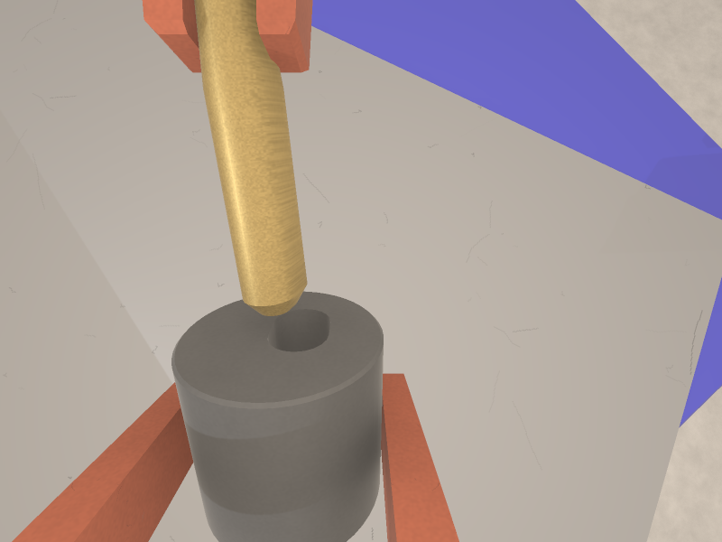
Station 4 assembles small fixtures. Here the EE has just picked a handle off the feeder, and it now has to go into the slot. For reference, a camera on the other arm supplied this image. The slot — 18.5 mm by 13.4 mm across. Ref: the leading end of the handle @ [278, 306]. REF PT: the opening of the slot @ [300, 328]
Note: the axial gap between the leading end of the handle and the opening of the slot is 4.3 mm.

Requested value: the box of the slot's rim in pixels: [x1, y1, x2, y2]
[267, 309, 330, 351]

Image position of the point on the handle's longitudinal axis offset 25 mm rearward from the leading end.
[262, 196]

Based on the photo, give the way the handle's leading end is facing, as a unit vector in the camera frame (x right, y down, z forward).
[0.06, 0.94, 0.35]

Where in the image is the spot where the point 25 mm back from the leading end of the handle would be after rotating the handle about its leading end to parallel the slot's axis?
[268, 197]

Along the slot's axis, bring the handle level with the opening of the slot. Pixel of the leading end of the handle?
[280, 322]

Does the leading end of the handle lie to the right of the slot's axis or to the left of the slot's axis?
left

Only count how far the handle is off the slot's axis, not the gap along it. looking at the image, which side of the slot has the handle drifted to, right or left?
left

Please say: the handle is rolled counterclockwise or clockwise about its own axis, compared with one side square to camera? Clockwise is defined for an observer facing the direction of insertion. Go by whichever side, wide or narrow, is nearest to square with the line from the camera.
clockwise

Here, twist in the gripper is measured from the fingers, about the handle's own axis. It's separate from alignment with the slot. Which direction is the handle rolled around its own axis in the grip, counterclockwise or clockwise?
clockwise

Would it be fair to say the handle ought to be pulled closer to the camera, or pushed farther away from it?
pulled

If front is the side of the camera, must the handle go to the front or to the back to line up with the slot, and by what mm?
To the front, 4 mm.

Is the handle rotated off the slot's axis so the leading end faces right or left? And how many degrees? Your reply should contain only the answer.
3 deg right

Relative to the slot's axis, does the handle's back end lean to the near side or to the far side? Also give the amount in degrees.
3 deg to the far side

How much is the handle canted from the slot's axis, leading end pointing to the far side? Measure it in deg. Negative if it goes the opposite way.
-3

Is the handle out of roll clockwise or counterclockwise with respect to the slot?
clockwise

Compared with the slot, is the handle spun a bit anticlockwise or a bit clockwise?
clockwise
